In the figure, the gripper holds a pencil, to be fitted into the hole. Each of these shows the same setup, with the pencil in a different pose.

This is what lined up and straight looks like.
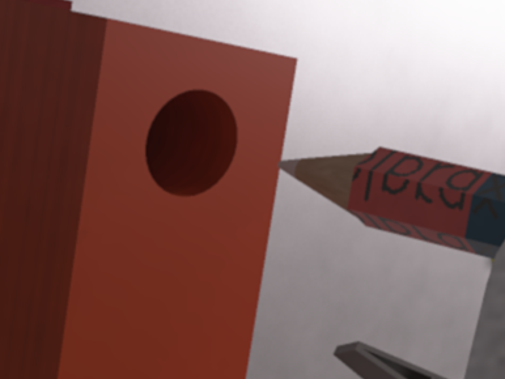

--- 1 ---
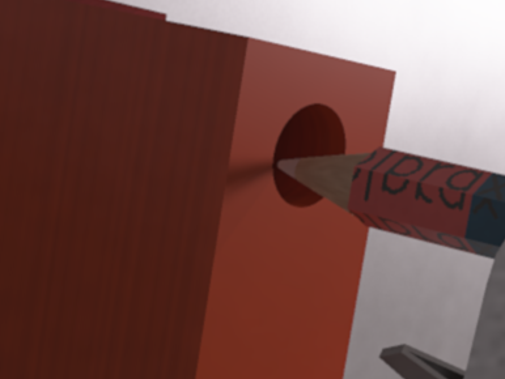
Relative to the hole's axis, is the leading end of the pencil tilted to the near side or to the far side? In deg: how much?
0°

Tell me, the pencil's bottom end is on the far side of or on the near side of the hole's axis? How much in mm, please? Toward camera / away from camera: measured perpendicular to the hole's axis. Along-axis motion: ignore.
Near side, 4.6 mm
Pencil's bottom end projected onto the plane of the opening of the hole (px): [279, 164]

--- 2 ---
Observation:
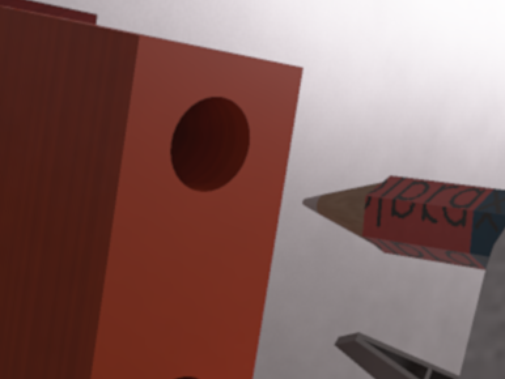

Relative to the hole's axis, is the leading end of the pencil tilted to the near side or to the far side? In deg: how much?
Far side, 7°

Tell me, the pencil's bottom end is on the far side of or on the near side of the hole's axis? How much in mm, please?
Near side, 3.6 mm
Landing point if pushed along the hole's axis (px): [179, 170]
